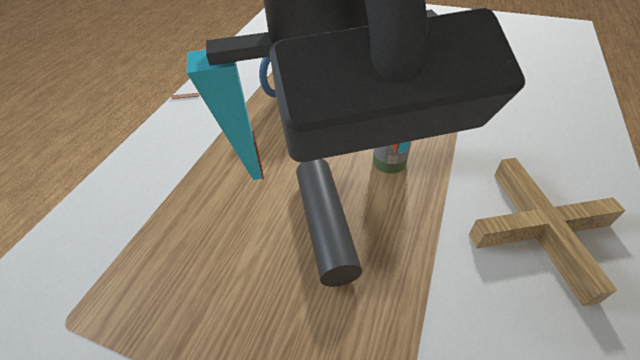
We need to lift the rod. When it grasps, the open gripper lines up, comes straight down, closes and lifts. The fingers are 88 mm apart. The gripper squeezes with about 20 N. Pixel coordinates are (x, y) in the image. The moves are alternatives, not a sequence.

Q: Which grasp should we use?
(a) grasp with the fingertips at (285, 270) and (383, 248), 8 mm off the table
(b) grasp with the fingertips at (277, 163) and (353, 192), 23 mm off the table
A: (a)

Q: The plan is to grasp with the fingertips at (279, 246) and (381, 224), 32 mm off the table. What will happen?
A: It slips out of the fingers as they lift.

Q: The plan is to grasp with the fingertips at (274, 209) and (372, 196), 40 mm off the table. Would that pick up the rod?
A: No

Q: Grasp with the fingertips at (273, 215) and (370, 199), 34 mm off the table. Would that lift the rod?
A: No.

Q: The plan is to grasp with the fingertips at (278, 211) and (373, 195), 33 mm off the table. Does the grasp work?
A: No.

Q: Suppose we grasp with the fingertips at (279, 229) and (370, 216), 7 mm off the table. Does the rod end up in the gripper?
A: Yes.

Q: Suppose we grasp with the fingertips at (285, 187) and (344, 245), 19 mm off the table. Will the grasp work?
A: No

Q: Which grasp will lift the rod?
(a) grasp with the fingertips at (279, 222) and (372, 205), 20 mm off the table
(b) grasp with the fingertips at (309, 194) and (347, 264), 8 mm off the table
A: (a)
